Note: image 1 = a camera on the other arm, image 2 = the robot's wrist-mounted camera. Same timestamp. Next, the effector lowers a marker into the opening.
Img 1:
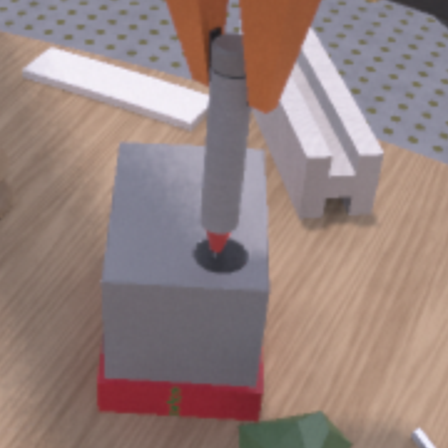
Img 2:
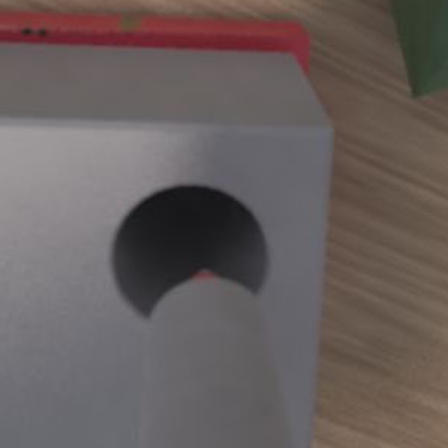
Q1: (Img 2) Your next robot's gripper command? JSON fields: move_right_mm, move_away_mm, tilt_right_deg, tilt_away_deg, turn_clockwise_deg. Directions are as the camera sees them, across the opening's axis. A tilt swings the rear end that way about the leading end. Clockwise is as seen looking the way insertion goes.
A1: {"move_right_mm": -1.7, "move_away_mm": -1.8, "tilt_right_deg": -1, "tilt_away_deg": 1, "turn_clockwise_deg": 0}
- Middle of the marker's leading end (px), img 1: [215, 257]
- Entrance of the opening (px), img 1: [220, 254]
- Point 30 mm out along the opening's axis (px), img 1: [226, 186]
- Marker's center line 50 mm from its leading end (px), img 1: [226, 141]
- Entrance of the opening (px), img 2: [190, 259]
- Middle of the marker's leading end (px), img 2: [204, 274]
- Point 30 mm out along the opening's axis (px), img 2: [189, 385]
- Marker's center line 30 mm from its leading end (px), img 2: [213, 400]
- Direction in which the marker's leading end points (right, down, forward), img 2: [-0.06, -0.23, 0.97]
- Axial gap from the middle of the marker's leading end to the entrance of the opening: 0.2 mm
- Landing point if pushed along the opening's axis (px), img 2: [204, 273]
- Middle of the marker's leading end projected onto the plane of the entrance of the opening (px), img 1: [215, 257]
